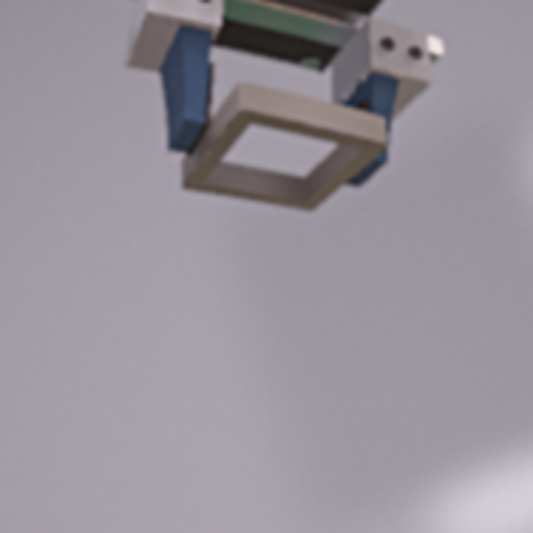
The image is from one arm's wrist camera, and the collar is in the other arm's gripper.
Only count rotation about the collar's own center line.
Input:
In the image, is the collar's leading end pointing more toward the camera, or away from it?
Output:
Toward
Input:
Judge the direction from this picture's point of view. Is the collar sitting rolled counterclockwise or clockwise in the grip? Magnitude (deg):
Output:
4° clockwise
